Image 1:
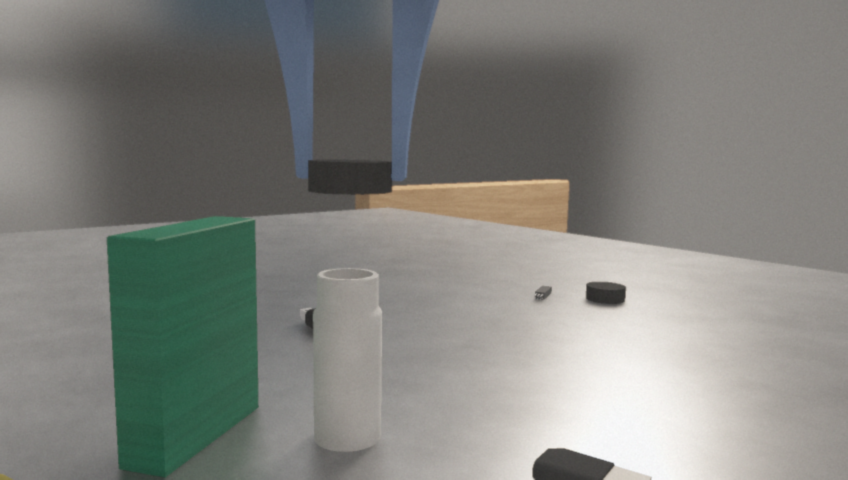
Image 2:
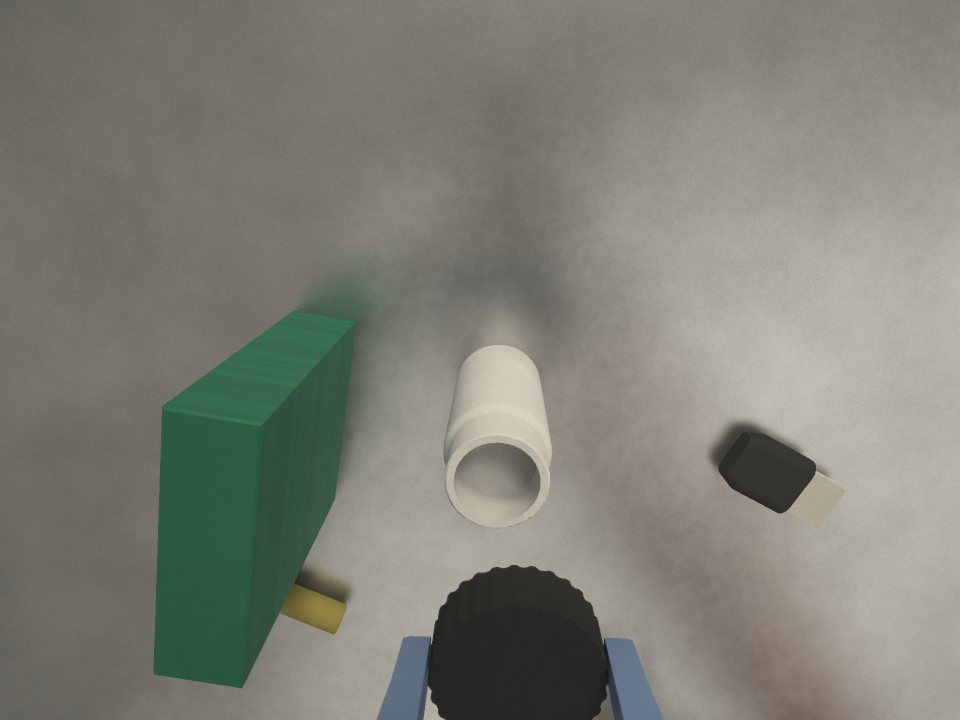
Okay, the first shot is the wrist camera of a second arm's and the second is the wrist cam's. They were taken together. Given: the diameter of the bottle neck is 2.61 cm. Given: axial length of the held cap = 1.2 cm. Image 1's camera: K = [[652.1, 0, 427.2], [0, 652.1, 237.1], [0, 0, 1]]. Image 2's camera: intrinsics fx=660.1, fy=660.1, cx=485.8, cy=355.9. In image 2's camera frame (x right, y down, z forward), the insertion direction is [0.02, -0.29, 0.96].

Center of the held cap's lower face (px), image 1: (350, 191)
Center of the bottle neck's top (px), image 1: (348, 273)
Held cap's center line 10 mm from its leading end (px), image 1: (350, 165)
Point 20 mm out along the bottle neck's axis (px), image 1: (348, 227)
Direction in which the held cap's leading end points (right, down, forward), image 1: [-0.02, 0.99, 0.14]
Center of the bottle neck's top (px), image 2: (497, 482)
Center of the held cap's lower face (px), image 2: (516, 636)
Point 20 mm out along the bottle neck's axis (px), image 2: (496, 526)
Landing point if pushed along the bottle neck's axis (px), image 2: (513, 536)
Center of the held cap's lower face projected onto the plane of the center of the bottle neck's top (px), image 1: (350, 281)
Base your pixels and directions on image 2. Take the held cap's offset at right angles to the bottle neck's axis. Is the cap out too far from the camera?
Yes
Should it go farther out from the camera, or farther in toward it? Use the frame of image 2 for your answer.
Farther in toward the camera, 15.1 mm.
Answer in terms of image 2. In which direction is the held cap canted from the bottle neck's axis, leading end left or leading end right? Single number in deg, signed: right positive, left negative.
0
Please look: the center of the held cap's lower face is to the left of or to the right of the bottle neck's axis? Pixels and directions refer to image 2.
Right
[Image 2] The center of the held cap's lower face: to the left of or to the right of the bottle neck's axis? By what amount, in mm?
4.0 mm right
